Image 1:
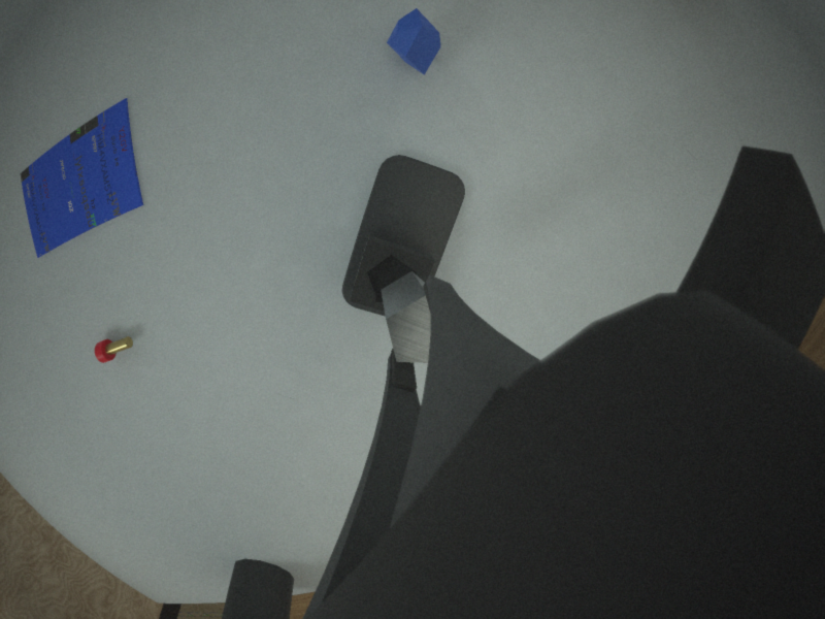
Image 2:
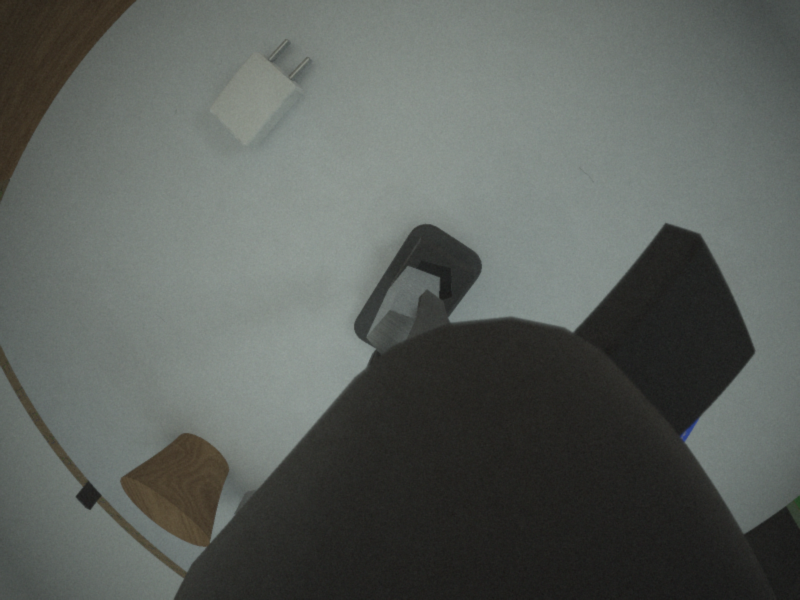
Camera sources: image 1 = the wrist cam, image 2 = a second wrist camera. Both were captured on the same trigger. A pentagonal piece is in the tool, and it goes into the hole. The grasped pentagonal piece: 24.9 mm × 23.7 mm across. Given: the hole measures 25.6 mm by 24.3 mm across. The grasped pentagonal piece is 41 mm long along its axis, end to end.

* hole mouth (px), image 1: (391, 281)
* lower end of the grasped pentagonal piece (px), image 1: (408, 300)
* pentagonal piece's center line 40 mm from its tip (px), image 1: (422, 332)
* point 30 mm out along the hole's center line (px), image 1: (393, 303)
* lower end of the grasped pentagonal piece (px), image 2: (416, 291)
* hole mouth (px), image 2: (431, 283)
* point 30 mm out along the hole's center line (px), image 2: (428, 306)
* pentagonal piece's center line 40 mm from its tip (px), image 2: (401, 339)
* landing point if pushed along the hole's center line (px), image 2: (419, 276)
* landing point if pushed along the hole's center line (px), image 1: (405, 285)
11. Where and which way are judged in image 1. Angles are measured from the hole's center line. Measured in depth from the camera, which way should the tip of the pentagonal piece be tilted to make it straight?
Toward the camera
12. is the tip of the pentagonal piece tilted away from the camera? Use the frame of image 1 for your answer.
yes
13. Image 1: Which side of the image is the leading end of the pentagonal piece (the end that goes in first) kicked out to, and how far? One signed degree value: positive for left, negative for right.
3°
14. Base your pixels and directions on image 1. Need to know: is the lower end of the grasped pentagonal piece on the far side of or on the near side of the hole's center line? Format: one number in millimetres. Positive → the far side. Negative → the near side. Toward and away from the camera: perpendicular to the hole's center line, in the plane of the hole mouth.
3.2
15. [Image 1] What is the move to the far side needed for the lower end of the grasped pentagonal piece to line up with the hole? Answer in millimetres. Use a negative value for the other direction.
-3.2
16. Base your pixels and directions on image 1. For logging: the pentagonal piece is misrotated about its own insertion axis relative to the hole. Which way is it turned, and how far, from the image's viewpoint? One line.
clockwise 5 degrees
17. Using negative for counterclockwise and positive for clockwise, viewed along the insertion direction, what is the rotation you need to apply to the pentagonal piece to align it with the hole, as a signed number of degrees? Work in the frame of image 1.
-5°
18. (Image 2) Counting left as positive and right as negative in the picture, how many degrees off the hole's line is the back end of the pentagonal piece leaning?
3°
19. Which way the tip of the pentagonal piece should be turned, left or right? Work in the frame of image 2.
It should be turned to the left.
